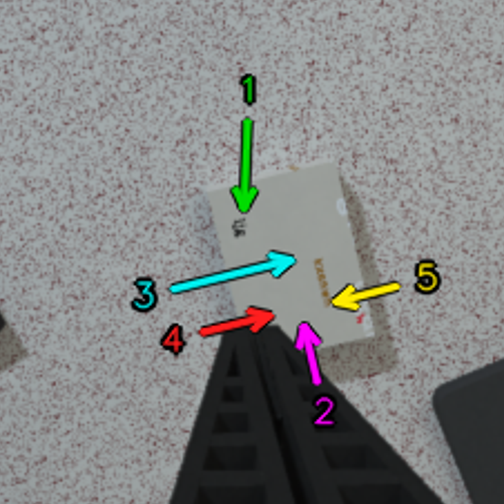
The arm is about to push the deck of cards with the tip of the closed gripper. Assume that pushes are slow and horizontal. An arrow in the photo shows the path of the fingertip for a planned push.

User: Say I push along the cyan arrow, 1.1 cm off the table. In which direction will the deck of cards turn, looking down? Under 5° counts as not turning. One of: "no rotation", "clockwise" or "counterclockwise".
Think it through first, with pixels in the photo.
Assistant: The push goes from [173, 289] to [290, 260].
In the photo, it goes mostly right.
The center of mass is at [289, 260].
The push's line passes through the center of mass.
Pushing right, through the center of mass, slides it with almost no turn.
Answer: no rotation
